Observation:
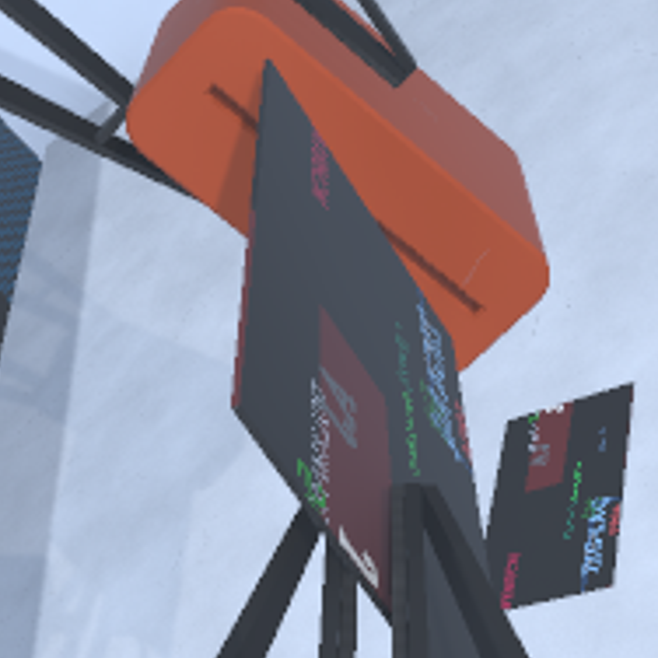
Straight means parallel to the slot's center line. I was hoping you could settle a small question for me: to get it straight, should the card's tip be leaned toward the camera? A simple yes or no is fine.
No
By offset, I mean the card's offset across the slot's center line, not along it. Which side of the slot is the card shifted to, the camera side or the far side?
The camera side, 1.7 mm.
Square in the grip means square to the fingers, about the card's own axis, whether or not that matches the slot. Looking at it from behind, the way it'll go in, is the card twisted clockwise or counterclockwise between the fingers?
counterclockwise
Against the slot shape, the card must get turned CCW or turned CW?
CCW
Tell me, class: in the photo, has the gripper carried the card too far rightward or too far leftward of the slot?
It has carried it too far rightward.
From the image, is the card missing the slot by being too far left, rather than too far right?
No
